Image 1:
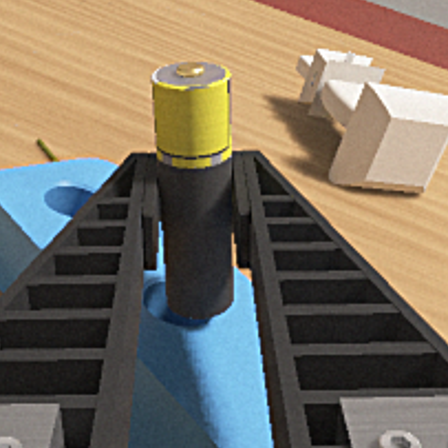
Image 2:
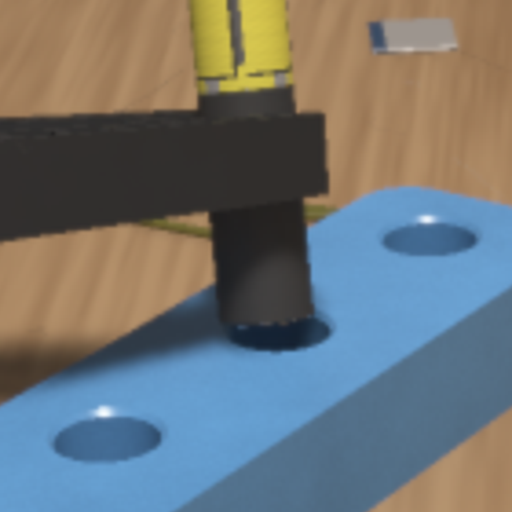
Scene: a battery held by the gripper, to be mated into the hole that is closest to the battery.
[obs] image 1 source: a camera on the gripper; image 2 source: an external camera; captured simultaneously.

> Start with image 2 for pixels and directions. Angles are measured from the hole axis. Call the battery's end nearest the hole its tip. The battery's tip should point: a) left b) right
a
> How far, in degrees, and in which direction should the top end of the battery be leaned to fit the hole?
3° to the right
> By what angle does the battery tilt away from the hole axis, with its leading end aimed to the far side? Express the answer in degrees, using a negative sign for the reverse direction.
-17
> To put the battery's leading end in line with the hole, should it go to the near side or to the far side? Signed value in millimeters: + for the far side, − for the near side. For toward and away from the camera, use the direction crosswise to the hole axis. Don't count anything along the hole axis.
4.4
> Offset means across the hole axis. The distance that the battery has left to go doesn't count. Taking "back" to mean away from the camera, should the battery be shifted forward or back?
back
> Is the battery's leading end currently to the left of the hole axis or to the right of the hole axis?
Left
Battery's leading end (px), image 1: x=200, y=299
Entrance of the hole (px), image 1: x=178, y=300
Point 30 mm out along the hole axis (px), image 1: x=216, y=182
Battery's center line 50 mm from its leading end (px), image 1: x=190, y=73
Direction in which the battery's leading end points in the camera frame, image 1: [0.04, 0.89, 0.46]
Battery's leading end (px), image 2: x=266, y=319
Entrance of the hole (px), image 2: x=279, y=328
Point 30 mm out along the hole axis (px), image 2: x=272, y=141
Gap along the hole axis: 3.5 mm
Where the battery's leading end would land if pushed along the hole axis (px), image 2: x=267, y=340
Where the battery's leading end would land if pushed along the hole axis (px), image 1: x=195, y=312
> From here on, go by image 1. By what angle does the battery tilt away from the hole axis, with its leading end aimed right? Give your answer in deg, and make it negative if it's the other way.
17
